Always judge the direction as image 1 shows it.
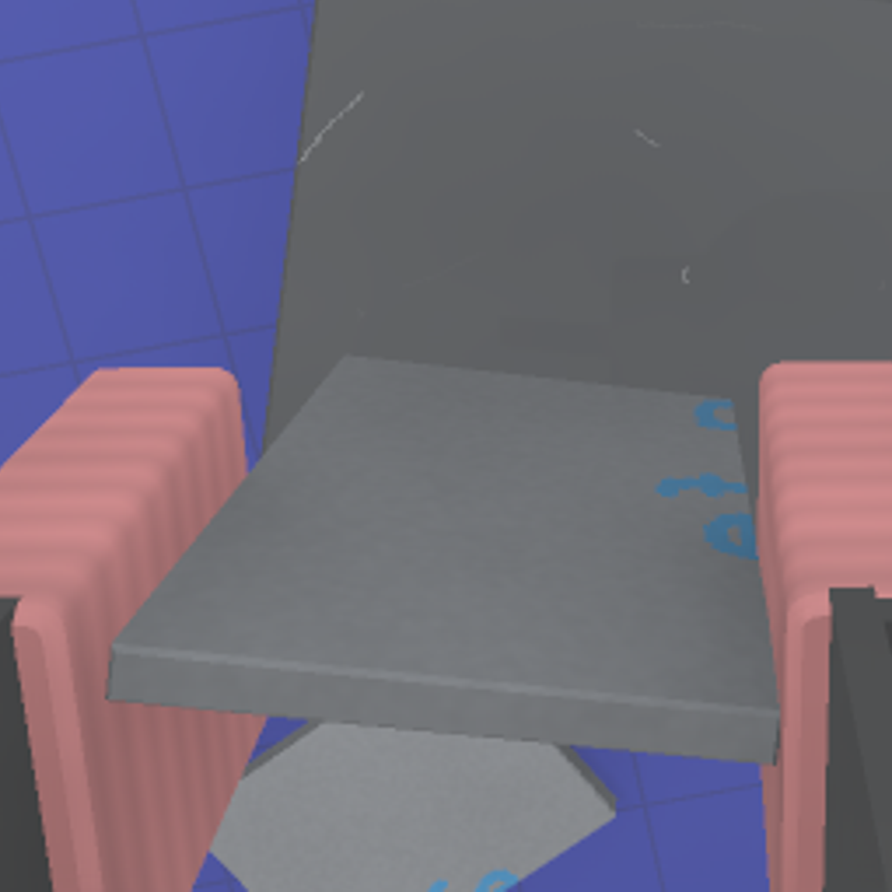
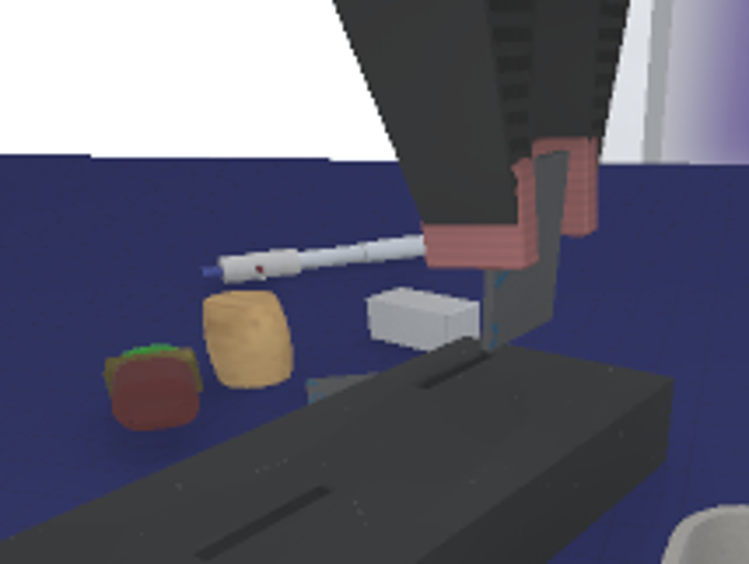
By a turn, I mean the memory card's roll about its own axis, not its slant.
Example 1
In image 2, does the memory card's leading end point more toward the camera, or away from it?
Away
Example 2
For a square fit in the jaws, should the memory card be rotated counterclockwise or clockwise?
Counterclockwise
